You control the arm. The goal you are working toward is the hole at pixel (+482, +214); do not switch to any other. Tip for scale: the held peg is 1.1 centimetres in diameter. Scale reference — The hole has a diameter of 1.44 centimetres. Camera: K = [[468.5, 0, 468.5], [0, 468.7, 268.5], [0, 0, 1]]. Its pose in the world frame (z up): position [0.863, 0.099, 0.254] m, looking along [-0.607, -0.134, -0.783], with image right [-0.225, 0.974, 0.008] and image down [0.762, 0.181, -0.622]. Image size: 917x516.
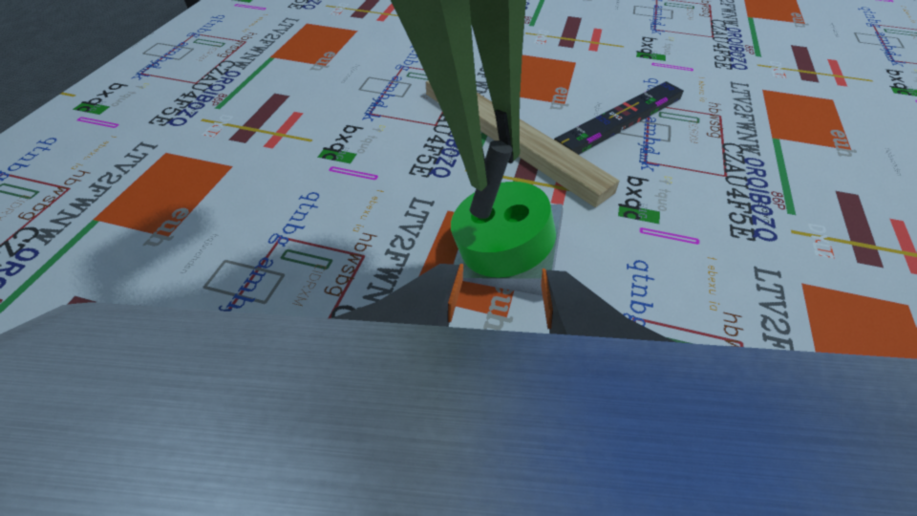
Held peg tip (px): (479, 211)
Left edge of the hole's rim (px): (470, 218)
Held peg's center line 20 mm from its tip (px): (490, 179)
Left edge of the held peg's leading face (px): (469, 211)
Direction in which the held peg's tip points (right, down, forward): [-0.24, 0.70, 0.67]
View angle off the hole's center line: 50 degrees
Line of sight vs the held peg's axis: 55 degrees
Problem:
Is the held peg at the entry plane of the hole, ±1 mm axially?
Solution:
No
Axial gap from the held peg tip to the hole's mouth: 15 mm
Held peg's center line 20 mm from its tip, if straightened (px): (469, 181)
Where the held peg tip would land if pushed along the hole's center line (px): (486, 232)
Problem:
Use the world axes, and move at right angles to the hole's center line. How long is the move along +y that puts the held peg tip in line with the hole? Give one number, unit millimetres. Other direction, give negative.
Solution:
-5
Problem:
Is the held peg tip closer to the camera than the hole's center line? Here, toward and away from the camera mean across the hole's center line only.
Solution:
Yes
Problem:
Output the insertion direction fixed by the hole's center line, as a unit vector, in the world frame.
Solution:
[0.00, 0.28, -0.96]
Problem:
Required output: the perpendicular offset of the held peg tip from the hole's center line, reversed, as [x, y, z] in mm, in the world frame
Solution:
[-14.3, -5.1, -1.5]
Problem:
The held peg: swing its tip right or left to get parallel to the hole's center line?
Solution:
Right
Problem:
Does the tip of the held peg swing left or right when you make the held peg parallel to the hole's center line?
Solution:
Right
